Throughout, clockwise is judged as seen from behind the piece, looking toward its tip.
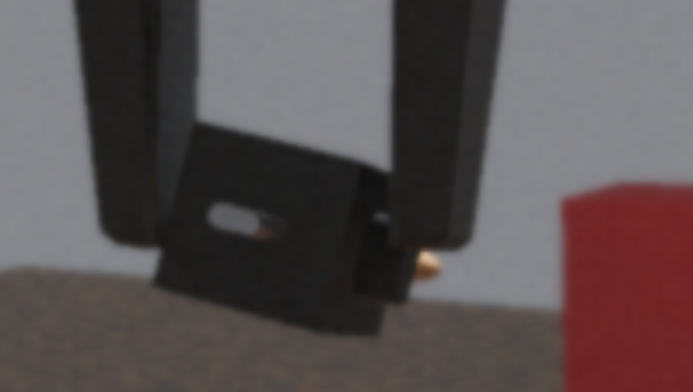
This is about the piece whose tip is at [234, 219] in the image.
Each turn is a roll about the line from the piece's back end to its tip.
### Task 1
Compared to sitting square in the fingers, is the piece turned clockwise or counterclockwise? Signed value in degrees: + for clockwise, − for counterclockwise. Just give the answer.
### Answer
-14
